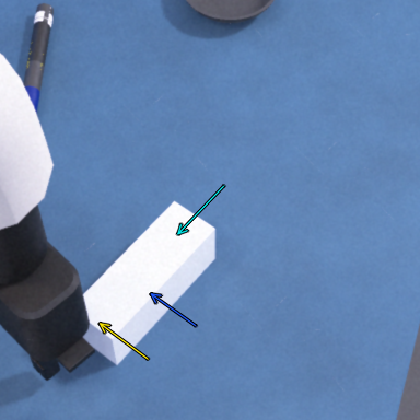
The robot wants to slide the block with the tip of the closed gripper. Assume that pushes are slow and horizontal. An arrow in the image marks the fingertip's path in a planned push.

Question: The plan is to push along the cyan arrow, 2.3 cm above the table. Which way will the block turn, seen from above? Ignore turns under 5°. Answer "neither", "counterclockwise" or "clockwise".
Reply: neither
